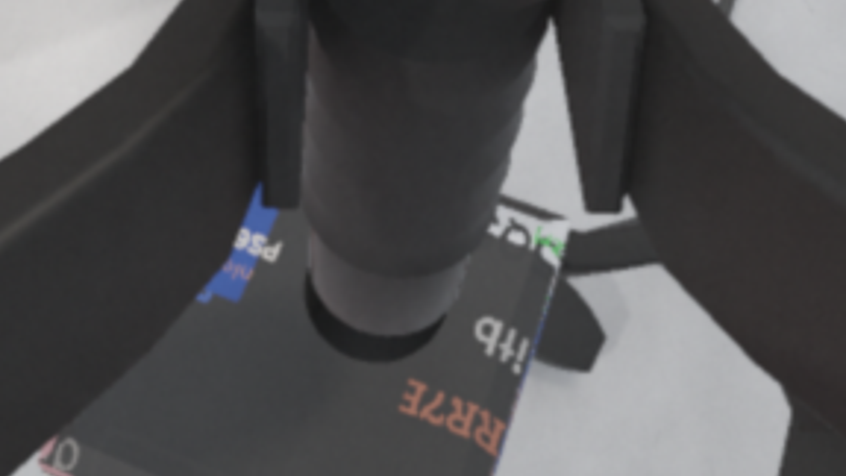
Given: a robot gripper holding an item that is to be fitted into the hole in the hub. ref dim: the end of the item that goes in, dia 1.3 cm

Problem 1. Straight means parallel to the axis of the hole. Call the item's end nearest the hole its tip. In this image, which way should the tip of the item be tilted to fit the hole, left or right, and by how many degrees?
Right, 2.3 degrees
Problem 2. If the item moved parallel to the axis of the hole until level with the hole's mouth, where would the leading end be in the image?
[383, 318]
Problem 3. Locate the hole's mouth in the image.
[377, 289]
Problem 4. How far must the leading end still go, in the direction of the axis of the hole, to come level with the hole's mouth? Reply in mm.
13.5 mm
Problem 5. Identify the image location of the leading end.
[386, 259]
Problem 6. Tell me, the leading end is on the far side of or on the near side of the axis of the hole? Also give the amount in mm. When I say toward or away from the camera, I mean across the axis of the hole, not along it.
Near side, 2.6 mm
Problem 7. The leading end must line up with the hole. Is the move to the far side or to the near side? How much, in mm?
Far side, 2.6 mm
